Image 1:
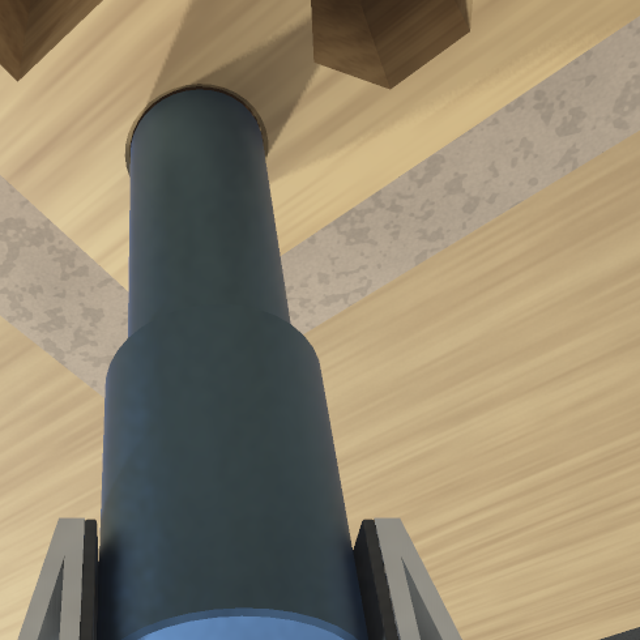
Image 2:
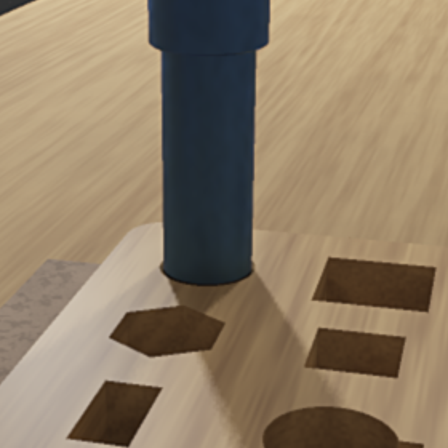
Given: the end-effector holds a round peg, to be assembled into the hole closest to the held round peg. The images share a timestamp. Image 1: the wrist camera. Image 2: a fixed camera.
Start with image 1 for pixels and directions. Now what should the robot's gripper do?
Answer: It's lined up and straight, so guide it straight in.
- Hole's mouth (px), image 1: [196, 154]
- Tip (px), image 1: [196, 154]
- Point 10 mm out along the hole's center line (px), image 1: [199, 189]
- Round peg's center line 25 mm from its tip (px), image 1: [203, 249]
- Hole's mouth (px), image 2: [207, 266]
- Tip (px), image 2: [207, 266]
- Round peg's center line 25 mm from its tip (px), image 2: [208, 165]
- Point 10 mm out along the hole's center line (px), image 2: [207, 227]
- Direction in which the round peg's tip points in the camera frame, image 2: [0.01, 0.92, 0.40]
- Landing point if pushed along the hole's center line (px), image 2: [207, 266]
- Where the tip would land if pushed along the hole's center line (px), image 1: [196, 153]
